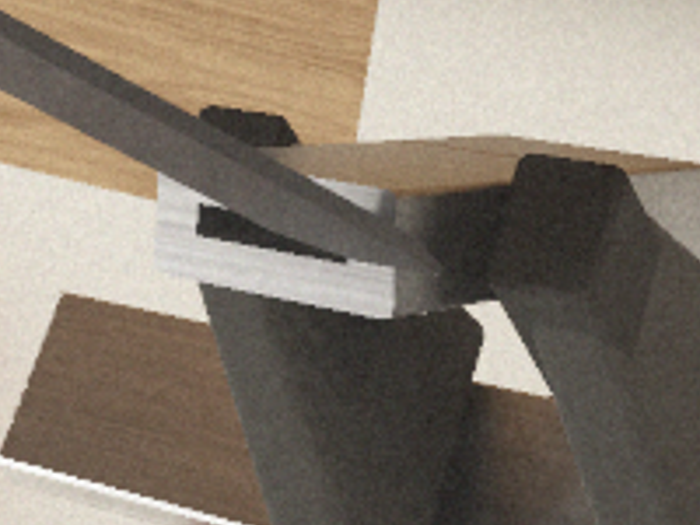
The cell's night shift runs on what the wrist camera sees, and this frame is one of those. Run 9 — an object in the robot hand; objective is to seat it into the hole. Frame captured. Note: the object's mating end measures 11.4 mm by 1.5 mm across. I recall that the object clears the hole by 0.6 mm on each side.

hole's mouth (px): (271, 233)
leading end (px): (398, 264)
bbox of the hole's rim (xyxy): [196, 202, 349, 264]
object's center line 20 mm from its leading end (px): (247, 183)
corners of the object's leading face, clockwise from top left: (358, 251), (442, 267), (440, 277), (356, 261)
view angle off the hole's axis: 26°
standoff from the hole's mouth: 0.0008 m
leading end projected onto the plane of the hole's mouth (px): (403, 263)

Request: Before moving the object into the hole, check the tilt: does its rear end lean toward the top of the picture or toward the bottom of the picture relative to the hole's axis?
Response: up

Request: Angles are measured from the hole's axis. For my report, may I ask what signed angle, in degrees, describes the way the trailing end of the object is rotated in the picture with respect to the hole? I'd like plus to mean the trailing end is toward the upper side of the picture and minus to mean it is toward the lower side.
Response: +20°

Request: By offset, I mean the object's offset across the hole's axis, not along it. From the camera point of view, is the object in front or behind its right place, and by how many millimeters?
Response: In front, 9.9 mm

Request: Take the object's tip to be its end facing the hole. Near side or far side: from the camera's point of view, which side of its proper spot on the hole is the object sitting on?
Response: Near side

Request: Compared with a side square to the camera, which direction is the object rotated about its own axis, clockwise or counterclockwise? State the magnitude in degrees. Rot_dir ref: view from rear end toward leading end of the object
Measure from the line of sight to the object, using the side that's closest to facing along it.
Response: counterclockwise, 17°

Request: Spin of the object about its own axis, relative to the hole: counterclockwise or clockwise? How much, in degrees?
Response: 0°

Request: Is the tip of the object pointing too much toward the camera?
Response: Yes
